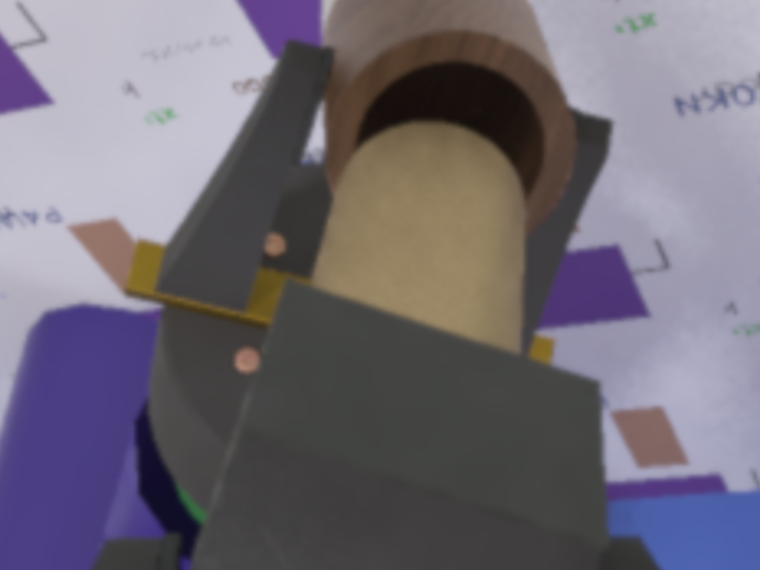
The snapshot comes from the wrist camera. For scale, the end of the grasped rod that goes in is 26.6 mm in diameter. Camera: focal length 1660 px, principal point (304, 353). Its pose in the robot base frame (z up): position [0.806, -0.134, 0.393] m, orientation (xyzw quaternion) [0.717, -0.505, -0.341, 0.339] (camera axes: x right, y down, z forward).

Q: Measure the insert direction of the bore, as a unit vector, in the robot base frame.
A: [-0.48, 0.00, -0.88]

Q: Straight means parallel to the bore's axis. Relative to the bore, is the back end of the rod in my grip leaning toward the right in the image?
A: No

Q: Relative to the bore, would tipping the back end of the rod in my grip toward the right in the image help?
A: Yes

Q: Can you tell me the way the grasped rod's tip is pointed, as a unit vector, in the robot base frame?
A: [-0.44, -0.12, -0.89]

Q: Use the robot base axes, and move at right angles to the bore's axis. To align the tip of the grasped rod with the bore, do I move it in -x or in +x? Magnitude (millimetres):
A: +x, 5 mm

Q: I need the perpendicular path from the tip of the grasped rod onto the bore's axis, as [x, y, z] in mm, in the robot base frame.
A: [5.0, -1.5, -2.8]

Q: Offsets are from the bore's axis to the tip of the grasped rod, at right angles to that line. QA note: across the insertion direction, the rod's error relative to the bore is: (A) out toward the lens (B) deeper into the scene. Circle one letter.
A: B
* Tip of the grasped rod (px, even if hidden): (430, 205)
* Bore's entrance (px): (449, 152)
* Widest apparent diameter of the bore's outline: 192 px
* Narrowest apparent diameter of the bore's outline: 176 px
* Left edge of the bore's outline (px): (356, 169)
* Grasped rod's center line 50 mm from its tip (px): (403, 386)
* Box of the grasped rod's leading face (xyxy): [350, 130, 510, 276]
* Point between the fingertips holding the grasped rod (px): (371, 558)
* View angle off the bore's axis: 23°
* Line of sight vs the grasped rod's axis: 25°
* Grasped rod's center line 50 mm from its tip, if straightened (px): (456, 385)
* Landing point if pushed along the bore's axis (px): (426, 184)
